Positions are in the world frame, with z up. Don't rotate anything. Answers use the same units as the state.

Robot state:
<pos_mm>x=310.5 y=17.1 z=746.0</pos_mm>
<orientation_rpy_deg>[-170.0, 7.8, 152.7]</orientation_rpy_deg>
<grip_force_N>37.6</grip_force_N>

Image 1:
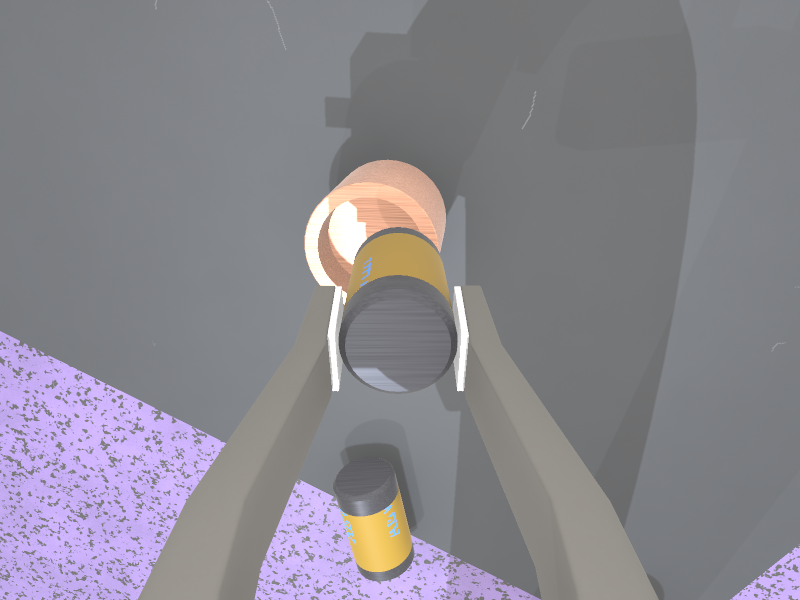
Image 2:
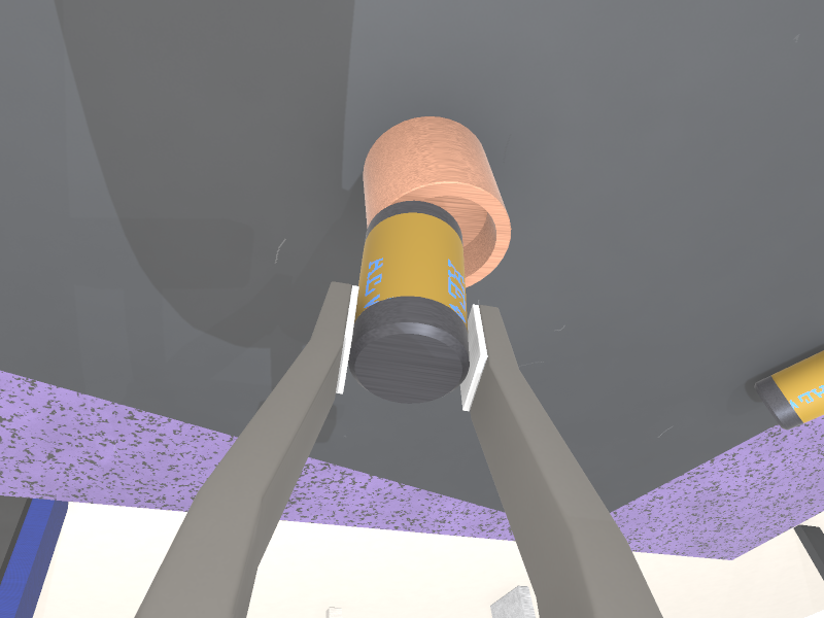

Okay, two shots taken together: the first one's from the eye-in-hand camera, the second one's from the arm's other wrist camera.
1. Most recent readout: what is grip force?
37.6 N
